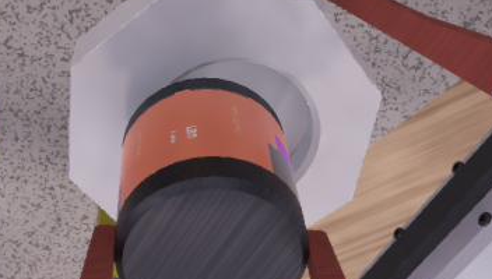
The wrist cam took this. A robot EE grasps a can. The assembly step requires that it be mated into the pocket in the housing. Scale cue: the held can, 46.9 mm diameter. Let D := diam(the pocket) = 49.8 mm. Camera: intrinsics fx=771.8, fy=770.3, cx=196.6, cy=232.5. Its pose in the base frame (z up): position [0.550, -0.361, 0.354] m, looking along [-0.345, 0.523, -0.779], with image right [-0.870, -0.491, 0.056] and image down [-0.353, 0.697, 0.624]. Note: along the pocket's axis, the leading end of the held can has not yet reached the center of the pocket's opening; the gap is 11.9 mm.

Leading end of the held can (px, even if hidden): (203,147)
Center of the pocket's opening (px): (232,138)
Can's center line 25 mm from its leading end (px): (207,197)
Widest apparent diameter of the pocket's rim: 162 px
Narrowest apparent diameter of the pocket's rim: 139 px
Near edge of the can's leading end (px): (195,81)
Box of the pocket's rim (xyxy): [151, 64, 313, 204]
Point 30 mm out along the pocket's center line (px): (240,194)
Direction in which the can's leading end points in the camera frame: [-0.04, -0.62, 0.79]
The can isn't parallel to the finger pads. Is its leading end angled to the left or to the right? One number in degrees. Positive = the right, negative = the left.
0
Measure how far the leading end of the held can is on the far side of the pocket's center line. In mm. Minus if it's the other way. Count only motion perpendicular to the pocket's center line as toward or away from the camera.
-5
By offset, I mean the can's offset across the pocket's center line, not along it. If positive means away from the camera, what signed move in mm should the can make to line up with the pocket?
+5 mm
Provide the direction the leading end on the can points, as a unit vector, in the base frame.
[-0.02, 0.00, -1.00]
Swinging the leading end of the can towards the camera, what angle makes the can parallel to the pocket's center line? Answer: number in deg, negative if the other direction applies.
0
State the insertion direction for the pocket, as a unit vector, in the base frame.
[-0.03, 0.00, -1.00]
